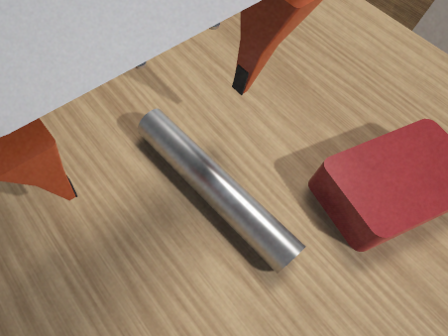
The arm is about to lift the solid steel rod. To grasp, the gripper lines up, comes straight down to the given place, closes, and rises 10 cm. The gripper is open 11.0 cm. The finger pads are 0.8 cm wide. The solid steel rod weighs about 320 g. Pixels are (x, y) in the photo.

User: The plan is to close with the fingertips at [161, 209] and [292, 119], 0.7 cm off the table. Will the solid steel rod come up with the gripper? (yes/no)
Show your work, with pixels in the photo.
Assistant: Way in: clear.
The fingers overlap it by 1.4 cm from their tips.
Width at the pads: 2.1 cm
Once gripped, the pads press on it head-on.
Weight: about 320 g
Center of mass: [213, 184], 0.7 cm horizontally from the middle of where it's gripped
The pads can hold that.
Answer: yes
